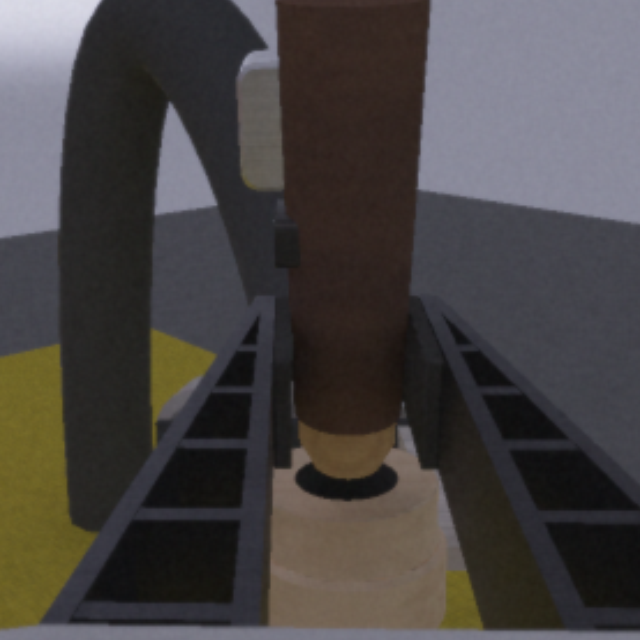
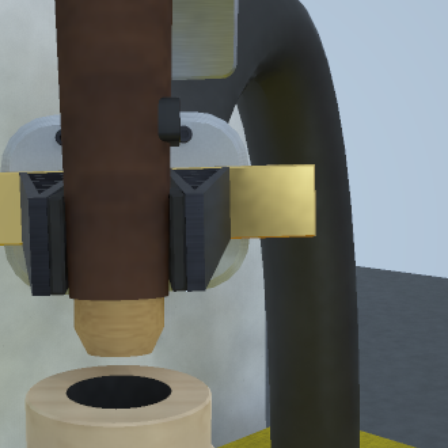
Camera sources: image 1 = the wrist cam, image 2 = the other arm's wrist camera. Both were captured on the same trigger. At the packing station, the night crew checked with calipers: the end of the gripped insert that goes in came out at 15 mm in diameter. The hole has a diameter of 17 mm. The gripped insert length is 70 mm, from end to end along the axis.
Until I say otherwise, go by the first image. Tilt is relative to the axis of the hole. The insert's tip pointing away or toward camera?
away
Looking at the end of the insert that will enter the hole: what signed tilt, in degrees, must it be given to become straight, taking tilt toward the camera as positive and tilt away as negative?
7.4°
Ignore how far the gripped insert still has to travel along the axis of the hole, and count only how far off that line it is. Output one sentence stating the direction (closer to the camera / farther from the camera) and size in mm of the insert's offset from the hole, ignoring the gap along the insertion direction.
The insert is 4.6 mm closer to the camera.
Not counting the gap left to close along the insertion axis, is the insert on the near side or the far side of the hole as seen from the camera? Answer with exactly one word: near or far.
near
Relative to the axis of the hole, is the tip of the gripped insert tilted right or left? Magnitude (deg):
left, 1.2 degrees
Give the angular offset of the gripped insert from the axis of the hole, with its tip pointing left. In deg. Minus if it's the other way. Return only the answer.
+1.2
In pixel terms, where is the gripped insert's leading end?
(346, 460)
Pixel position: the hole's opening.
(346, 477)
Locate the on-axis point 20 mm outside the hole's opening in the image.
(345, 362)
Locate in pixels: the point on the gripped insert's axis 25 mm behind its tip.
(348, 316)
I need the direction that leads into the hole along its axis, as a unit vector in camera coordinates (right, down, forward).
[0.04, 0.96, 0.29]
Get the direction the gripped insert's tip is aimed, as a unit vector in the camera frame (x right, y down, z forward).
[0.03, 0.91, 0.41]
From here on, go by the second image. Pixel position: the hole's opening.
(119, 391)
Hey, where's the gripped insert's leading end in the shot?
(119, 352)
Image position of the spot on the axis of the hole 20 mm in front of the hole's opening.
(118, 269)
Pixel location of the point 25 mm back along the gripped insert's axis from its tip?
(117, 202)
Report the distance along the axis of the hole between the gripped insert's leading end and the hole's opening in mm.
5.1 mm
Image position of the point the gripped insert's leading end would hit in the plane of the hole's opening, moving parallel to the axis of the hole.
(120, 382)
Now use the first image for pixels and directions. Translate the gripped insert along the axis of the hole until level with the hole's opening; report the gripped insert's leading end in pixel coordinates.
(347, 489)
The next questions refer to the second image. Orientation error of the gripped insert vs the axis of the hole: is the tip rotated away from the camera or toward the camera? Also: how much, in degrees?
toward, 7.5 degrees
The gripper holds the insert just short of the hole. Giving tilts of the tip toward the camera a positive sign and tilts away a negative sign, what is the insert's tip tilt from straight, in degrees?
+7.5°
